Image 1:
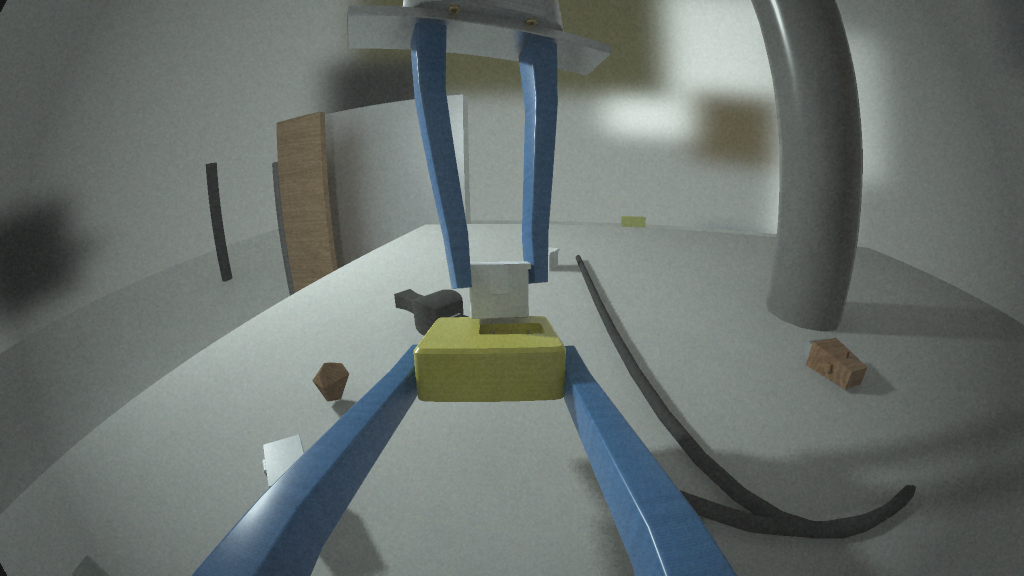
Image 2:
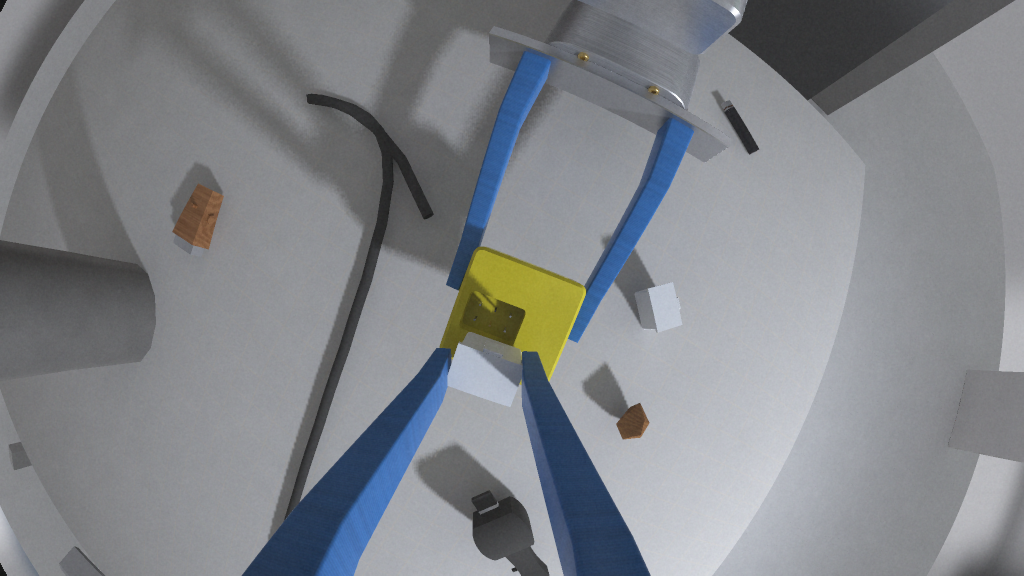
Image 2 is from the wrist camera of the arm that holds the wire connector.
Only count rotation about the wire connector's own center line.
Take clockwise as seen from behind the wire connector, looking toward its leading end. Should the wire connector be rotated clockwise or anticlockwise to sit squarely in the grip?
anticlockwise

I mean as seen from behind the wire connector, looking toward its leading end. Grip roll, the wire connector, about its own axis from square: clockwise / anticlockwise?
clockwise

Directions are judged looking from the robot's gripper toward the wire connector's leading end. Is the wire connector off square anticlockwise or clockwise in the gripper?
clockwise

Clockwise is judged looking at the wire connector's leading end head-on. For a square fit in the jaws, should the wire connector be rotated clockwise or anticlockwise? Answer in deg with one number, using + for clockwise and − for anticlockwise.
18.1
